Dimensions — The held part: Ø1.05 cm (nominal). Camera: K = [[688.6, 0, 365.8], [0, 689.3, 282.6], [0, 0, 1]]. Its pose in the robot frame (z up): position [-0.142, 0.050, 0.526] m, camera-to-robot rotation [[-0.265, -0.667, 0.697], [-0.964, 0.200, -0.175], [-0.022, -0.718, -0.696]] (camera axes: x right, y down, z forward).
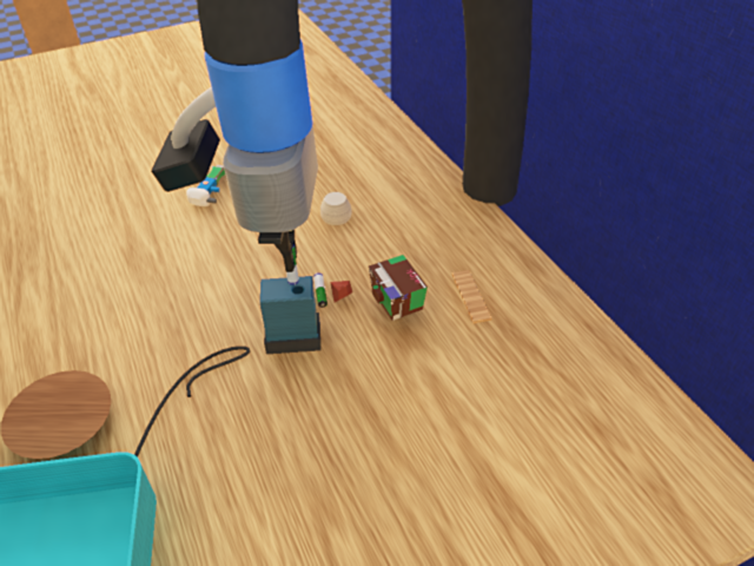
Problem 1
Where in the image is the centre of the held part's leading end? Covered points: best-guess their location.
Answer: (293, 281)
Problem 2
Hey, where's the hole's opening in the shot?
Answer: (297, 289)
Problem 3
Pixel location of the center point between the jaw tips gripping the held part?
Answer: (291, 262)
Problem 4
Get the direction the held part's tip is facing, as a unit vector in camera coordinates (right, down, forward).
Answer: [0.02, 0.75, 0.66]
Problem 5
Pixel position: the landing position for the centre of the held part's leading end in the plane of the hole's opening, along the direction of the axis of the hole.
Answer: (293, 282)
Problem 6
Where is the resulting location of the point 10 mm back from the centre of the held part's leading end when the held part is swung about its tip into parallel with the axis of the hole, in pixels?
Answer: (292, 273)
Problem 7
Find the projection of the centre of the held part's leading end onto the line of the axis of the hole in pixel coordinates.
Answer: (297, 288)
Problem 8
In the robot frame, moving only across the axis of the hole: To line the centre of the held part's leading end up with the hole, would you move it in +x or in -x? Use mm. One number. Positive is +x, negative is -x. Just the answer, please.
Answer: -10.0
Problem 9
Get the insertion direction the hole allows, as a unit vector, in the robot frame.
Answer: [0.00, 0.00, -1.00]
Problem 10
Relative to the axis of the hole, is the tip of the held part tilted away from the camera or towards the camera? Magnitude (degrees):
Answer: Can't tell exactly from this view: probably between 29° towards and 4° away. A closer look or another angle would help.
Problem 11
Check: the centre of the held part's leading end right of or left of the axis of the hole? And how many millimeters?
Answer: left, 3.4 mm
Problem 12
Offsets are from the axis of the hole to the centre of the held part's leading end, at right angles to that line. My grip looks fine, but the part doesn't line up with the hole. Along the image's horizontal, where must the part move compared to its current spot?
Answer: To the right of it.
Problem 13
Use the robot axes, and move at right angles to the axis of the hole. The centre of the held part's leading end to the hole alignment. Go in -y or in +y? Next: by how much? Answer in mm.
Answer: -y, 2.4 mm
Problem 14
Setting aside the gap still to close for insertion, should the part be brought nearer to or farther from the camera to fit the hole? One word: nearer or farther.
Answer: nearer
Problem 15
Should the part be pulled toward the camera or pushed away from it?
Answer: pulled
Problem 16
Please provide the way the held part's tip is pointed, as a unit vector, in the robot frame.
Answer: [-0.04, 0.01, -1.00]
